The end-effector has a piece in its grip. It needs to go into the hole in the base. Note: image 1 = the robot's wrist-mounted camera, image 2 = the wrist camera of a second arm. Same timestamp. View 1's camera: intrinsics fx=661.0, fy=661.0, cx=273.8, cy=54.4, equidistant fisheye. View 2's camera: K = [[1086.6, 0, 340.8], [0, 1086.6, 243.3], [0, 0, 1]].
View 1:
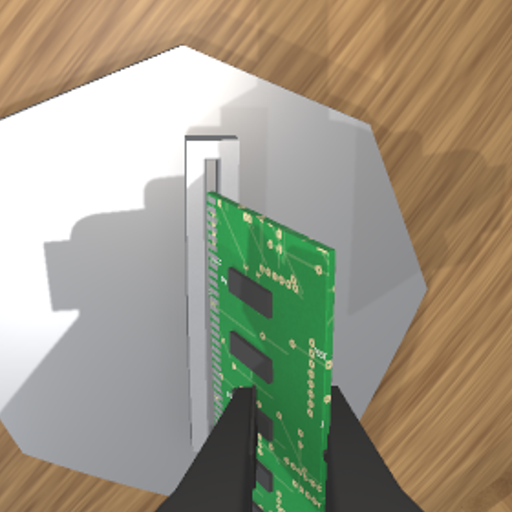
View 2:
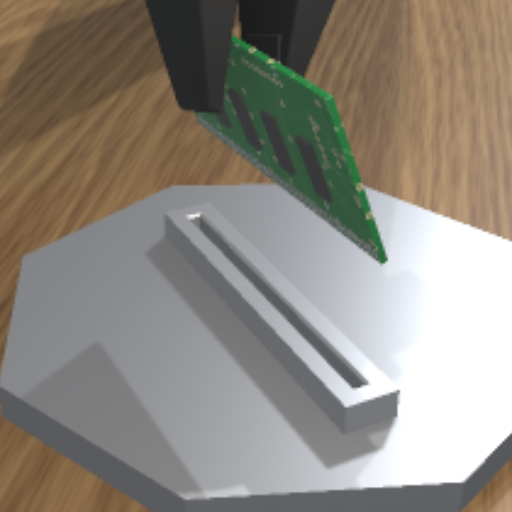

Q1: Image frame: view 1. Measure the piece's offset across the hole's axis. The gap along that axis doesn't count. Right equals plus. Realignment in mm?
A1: 3 mm
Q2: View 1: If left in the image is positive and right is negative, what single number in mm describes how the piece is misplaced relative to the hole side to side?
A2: +3 mm
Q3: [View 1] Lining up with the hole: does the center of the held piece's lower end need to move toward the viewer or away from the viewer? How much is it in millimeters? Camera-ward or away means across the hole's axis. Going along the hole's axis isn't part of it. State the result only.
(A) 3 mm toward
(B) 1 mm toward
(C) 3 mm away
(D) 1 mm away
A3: D
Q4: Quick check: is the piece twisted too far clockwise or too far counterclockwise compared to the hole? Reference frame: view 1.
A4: counterclockwise
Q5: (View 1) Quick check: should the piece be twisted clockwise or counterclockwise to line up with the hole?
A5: clockwise
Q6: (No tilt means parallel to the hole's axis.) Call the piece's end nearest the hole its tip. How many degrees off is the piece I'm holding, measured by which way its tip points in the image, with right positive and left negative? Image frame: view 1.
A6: -21°
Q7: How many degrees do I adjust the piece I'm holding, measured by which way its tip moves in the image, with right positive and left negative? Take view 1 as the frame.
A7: 21°
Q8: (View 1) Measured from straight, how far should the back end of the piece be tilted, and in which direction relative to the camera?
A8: 5°, toward the camera
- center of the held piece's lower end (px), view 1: (215,361)
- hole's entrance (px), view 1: (213,312)
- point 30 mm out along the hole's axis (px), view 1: (229,369)
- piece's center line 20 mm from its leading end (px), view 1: (264,405)
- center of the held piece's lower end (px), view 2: (282,184)
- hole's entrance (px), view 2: (267,290)
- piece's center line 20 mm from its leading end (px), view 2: (253,111)
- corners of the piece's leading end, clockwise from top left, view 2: (202,126), (207,123), (383,257), (376,261)
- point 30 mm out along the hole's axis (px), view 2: (271,174)
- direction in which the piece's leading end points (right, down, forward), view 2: [0.27, 0.73, 0.63]
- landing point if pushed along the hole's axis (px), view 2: (279,288)
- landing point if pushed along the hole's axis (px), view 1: (202,311)
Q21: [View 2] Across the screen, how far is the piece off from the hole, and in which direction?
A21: 3 mm to the right
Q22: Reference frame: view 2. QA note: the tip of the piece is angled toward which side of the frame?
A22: Right
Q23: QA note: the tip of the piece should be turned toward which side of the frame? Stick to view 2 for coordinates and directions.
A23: Left
